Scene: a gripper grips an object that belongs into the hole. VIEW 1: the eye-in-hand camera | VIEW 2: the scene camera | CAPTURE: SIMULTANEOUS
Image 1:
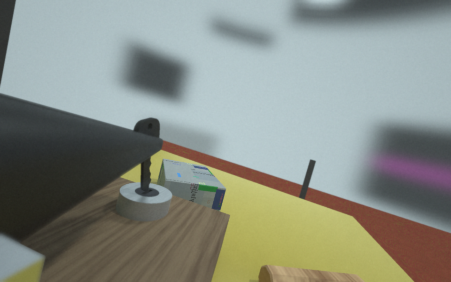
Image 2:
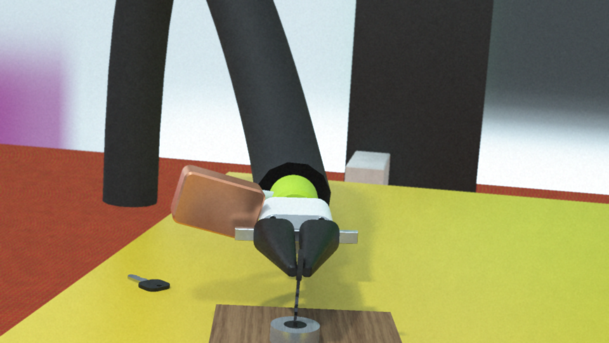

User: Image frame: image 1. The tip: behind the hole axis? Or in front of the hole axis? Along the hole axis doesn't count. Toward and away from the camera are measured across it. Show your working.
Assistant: Image 1: tip at (146, 190), hole at (147, 191)
Image 2: tip at (294, 320), hole at (295, 324)
Let g be the gap along the axis, d the offset away from image 1's camera, and s the offset to the right in image 1
s ≈ -0.9 mm
In image 1 it looks 0.9 mm out along the axis: 0.92 g + 0.39 d = 0.9
In image 2 it looks 2.5 mm out along the axis: 0.94 g - 0.29 d - 0.17 s = 2.5
Solving: g = 1.9 mm, d = -2.1 mm
Answer: in front
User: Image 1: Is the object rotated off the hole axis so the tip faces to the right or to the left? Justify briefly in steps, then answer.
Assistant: Tip at (146, 190)
30 mm back along its center line: (147, 142)
If it were straight, that would be at (157, 141)
The difference has a component of 9.5 px to the left
At about 1.89 px/mm, that's 9.5 / 1.89 = 5.0 mm
Its top leans asin(5.0 / 30) = 10° that way, so its tip points to the right
Answer: right
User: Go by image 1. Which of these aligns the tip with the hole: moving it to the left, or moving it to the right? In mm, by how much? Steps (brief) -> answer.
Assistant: Tip at (146, 190), hole at (147, 191)
Gap along the axis ≈ 1.9 mm
Pushed straight in, it lands at (145, 193)
Its miss has a component of 1.6 px to the left
Scale that way ≈ 1.76 px/mm
Offset = 1.6 / 1.76 = 0.9 mm
Answer: right, 0.9 mm
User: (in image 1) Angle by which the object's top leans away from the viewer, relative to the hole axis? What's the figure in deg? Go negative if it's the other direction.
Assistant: -13
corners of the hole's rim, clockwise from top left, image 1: (141, 193), (149, 189), (153, 190), (144, 194)
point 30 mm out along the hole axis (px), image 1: (158, 144)
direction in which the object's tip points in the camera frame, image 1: [-0.15, 0.94, 0.32]
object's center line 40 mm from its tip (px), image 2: (300, 254)
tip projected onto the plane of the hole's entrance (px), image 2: (294, 323)
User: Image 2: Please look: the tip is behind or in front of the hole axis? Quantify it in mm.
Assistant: behind, 2.4 mm
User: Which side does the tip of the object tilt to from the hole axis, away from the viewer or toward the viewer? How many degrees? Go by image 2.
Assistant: toward, 16°
